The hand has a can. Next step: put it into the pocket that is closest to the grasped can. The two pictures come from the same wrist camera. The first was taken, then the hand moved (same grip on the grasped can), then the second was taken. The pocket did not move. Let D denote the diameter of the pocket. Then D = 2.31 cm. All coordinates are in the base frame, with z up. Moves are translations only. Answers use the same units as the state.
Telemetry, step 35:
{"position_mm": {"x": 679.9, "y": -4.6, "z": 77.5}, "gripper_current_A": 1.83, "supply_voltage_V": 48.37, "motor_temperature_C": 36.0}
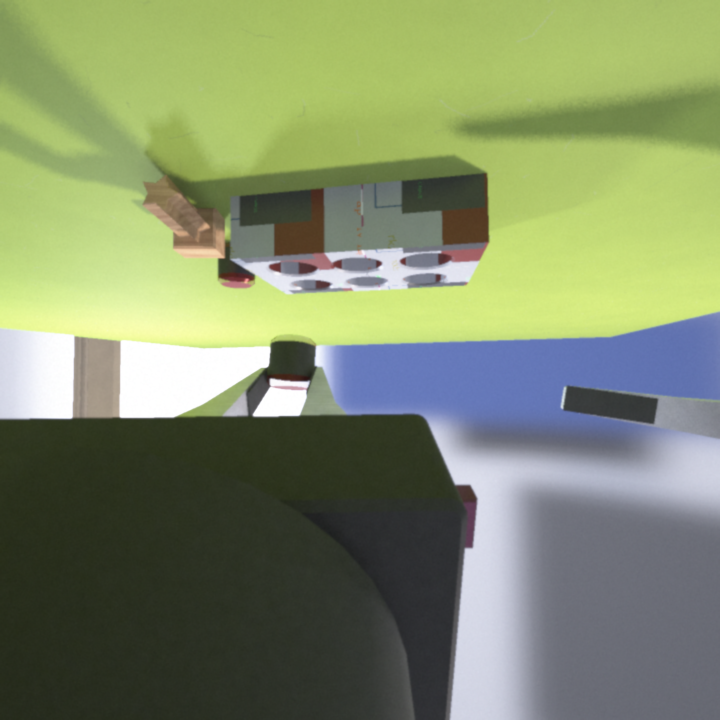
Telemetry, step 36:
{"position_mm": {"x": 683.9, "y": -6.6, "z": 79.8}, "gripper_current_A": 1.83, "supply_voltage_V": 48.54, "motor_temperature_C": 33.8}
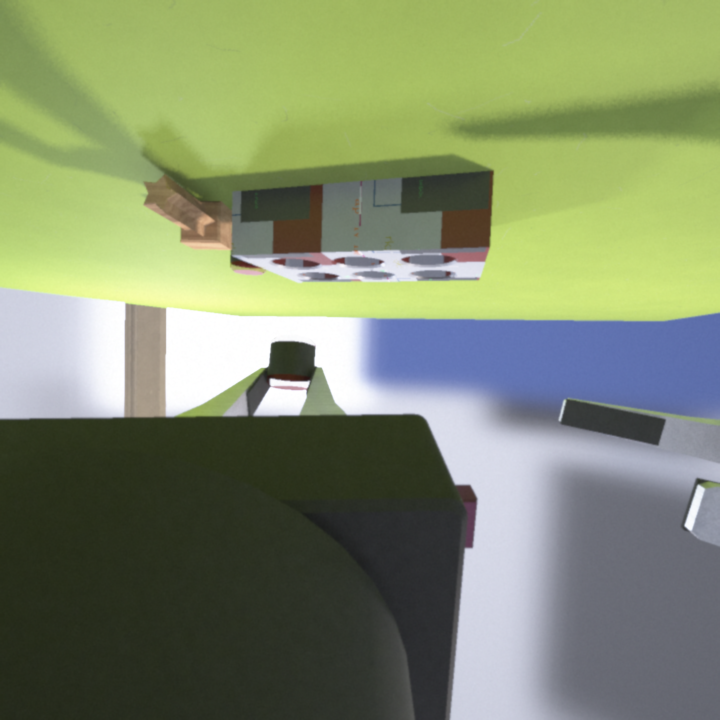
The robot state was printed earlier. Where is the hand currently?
{"x": 683.9, "y": -6.6, "z": 79.8}
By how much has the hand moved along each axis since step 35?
{"x": 4.0, "y": -2.0, "z": 2.3}
